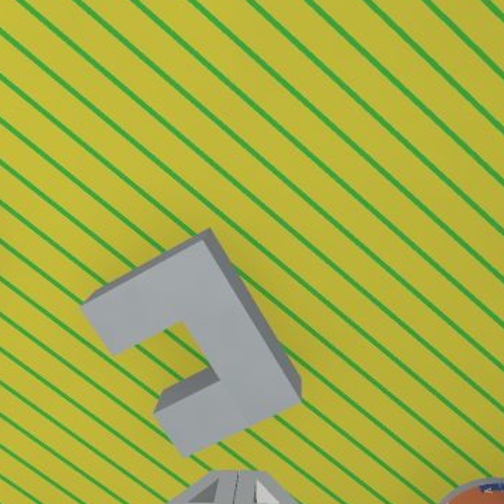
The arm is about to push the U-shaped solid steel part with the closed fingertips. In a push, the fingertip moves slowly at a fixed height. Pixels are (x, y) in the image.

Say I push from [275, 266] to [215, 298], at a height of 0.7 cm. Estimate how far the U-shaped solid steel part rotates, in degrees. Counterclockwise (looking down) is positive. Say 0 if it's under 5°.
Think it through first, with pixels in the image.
In the image, it goes mostly left.
The center of mass is at [203, 341]. Projected to the push's height, it's at [204, 337].
The push's line passes above the center of mass.
Pushing left, above the center of mass, turns it counterclockwise.
Answer: 22
